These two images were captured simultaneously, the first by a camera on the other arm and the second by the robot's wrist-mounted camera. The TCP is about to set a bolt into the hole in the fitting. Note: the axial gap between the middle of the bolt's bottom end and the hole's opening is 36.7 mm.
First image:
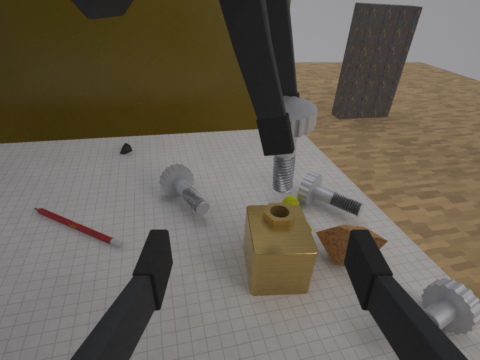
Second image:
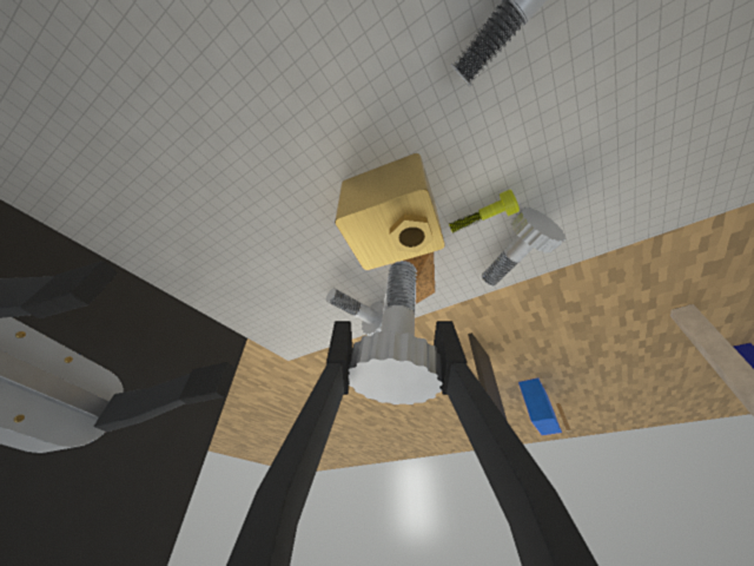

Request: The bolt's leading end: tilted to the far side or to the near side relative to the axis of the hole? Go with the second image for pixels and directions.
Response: far side

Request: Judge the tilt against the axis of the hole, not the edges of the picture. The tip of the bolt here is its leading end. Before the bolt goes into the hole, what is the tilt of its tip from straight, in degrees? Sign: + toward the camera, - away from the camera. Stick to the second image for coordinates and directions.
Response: -4°

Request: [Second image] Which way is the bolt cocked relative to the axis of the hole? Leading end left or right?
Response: right
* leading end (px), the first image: (282, 187)
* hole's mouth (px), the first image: (279, 211)
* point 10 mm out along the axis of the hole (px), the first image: (280, 203)
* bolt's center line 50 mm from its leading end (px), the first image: (285, 143)
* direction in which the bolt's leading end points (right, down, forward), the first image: [0.02, 0.79, 0.61]
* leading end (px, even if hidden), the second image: (402, 270)
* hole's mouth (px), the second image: (411, 237)
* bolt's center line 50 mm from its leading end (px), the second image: (397, 328)
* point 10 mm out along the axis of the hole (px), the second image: (412, 245)
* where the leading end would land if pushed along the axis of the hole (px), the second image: (400, 237)
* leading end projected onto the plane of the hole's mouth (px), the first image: (278, 216)
